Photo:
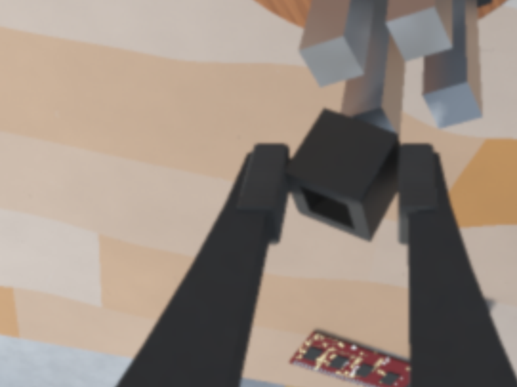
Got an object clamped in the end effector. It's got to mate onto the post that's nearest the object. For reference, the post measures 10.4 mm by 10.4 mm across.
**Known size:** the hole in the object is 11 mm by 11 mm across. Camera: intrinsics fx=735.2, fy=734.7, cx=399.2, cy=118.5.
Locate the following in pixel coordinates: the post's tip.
(369,129)
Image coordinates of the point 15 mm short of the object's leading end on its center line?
(332,199)
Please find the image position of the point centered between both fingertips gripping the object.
(344,161)
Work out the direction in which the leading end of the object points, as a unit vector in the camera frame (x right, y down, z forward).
[0.43, -0.76, 0.49]
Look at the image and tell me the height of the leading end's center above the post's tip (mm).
8.7 mm
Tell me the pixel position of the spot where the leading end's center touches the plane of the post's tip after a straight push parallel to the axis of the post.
(369,116)
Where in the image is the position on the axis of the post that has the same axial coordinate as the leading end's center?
(366,156)
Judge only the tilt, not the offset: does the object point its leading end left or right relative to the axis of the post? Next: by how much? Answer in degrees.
right, 20 deg
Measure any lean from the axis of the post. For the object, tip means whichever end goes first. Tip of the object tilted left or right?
Right
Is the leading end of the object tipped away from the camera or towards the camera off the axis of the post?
towards
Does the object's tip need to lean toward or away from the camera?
It needs to lean away from the camera.
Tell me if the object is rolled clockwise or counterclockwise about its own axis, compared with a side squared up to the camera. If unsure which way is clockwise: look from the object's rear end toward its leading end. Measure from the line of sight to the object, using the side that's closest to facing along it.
counterclockwise
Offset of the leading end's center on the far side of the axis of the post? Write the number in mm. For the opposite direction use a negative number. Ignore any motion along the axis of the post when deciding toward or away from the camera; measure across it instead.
-3.8
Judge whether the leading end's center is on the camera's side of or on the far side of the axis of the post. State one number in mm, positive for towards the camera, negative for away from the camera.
+3.8
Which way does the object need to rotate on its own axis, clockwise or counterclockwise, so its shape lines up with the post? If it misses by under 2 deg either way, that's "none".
counterclockwise
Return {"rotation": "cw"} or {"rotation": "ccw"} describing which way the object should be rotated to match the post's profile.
{"rotation": "ccw"}
